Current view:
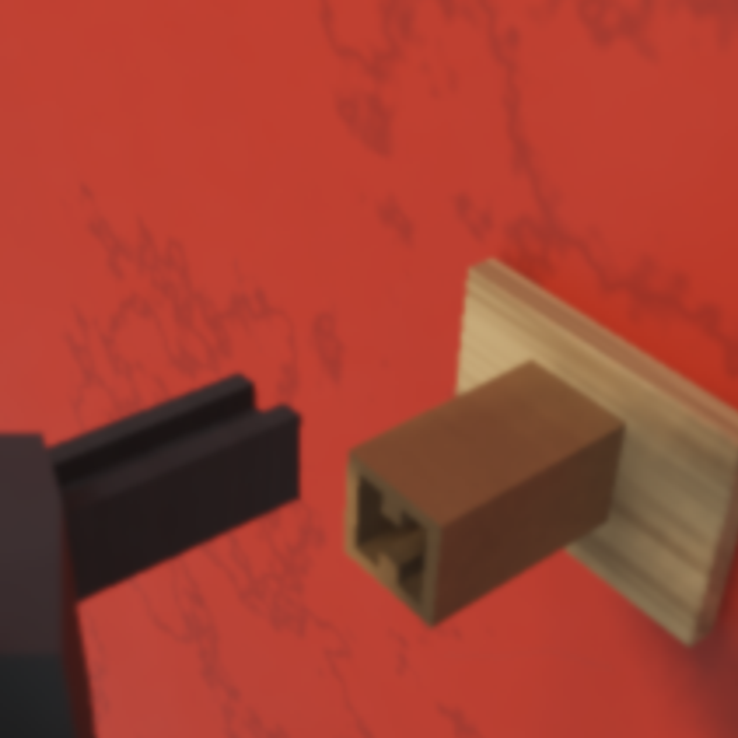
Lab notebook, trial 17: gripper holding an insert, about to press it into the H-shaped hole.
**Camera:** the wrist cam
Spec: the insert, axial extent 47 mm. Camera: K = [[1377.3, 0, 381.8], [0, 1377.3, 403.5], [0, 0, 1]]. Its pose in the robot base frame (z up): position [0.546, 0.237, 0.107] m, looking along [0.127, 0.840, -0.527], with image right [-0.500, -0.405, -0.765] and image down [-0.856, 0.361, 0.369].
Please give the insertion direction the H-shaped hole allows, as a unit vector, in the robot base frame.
[0.00, 0.00, -1.00]

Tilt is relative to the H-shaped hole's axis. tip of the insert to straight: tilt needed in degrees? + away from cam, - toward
-3°

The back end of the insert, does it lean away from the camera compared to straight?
No

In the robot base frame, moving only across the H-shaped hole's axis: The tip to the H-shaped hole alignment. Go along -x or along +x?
-x

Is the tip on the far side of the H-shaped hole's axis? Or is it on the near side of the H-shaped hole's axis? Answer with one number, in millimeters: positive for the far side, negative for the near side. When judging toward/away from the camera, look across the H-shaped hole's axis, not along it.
-8.1

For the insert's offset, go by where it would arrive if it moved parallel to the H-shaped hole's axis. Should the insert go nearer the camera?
No

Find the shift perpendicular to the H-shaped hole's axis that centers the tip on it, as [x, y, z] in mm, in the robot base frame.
[-14.4, 9.6, 0.0]

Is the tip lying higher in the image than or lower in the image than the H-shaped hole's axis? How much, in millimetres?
15.4 mm higher

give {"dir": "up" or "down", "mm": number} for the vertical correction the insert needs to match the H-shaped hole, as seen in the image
{"dir": "down", "mm": 15.4}

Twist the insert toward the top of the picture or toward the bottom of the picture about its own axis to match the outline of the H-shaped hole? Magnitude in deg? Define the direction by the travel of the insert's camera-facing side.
5 deg down

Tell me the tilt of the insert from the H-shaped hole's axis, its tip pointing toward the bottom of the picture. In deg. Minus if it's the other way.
1

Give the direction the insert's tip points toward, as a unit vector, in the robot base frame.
[-0.02, 0.06, -1.00]
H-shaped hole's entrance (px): [389, 539]
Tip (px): [270, 434]
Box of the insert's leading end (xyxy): [239, 375, 301, 493]
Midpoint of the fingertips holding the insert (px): [3, 538]
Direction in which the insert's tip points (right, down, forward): [0.75, -0.33, 0.57]

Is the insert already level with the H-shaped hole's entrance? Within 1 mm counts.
No
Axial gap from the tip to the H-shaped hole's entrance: 11.3 mm
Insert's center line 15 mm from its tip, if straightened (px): [141, 495]
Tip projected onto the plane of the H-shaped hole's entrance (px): [358, 393]
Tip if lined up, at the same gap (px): [306, 585]
